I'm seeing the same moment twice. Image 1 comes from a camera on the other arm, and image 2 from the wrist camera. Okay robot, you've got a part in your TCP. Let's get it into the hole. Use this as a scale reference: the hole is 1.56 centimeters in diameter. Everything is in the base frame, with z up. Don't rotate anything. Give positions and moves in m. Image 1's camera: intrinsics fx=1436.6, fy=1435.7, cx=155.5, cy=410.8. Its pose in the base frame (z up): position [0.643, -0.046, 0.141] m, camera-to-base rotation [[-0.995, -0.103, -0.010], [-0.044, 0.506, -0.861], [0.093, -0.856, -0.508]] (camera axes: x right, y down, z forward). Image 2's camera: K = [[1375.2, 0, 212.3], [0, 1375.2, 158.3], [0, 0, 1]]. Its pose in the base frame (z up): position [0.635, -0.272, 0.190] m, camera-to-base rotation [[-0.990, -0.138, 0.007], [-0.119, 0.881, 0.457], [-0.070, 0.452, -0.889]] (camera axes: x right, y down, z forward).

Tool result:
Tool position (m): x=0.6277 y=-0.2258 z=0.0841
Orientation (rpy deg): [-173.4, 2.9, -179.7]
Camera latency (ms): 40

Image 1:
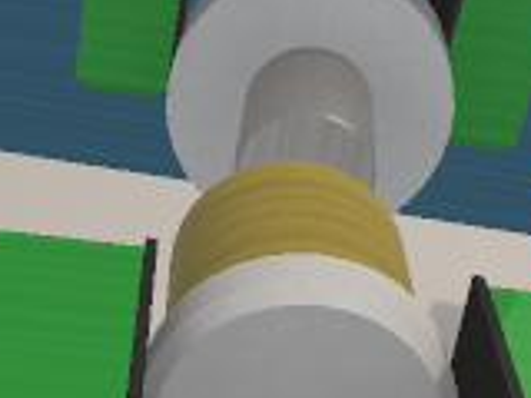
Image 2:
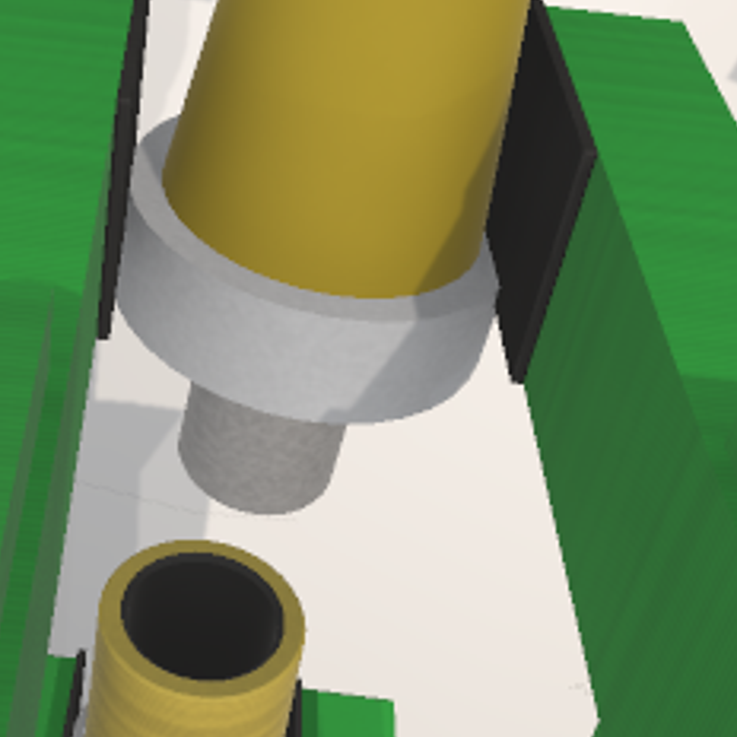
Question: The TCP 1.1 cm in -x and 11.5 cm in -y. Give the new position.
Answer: x=0.6167 y=-0.3408 z=0.0841
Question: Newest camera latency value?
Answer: 40 ms
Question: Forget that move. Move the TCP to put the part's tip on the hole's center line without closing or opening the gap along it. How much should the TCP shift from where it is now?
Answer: x=0.0025 y=0.0000 z=-0.0001
